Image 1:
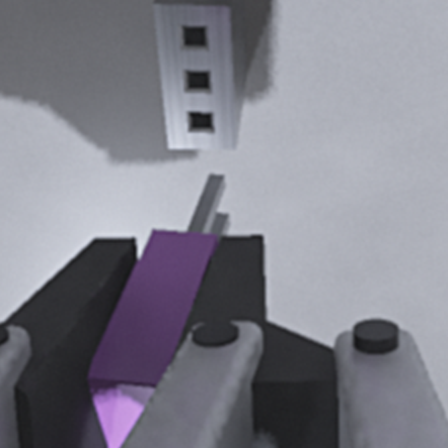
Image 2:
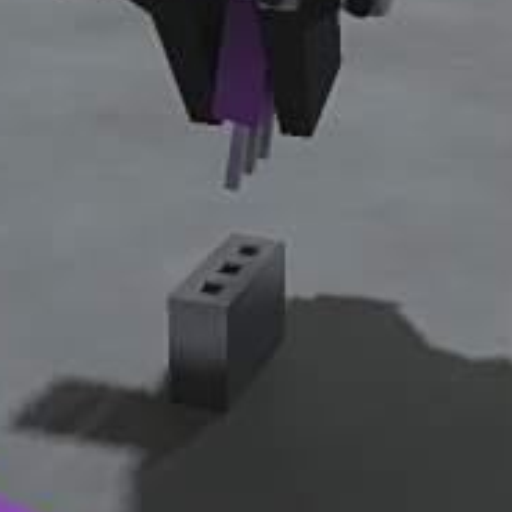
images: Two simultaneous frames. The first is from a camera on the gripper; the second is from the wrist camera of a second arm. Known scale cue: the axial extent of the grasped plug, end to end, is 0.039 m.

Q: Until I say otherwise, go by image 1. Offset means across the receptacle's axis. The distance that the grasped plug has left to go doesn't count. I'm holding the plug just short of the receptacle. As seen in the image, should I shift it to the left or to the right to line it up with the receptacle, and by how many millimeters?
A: To the left, 7.7 mm

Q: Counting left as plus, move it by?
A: 7.7 mm

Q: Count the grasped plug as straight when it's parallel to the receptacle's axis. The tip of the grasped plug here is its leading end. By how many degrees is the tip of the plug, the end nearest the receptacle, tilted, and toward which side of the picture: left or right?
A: 8° to the right

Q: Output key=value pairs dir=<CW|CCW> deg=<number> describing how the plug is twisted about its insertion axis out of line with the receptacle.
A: dir=CCW deg=3

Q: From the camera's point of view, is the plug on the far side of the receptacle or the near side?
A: The far side

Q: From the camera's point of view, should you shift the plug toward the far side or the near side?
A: The near side

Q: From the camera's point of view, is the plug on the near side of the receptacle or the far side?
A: The far side.
